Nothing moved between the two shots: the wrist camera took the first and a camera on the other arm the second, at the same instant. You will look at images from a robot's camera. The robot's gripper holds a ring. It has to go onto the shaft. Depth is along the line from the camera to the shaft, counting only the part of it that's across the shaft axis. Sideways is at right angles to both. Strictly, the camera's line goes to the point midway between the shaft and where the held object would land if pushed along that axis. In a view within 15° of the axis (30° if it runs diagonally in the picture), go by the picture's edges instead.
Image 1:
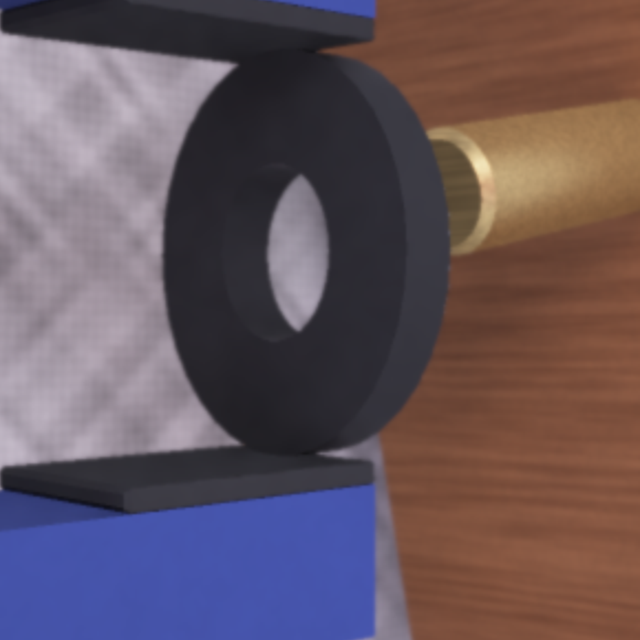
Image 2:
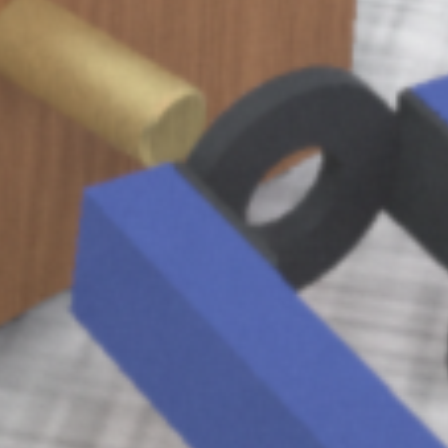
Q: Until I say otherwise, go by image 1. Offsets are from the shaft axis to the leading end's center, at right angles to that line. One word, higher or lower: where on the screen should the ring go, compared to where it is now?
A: higher
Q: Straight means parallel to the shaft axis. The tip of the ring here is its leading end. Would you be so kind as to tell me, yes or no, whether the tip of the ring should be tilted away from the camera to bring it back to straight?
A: Yes
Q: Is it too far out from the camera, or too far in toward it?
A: Too far out from the camera, 1.0 mm.
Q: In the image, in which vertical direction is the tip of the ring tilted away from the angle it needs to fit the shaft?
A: Down
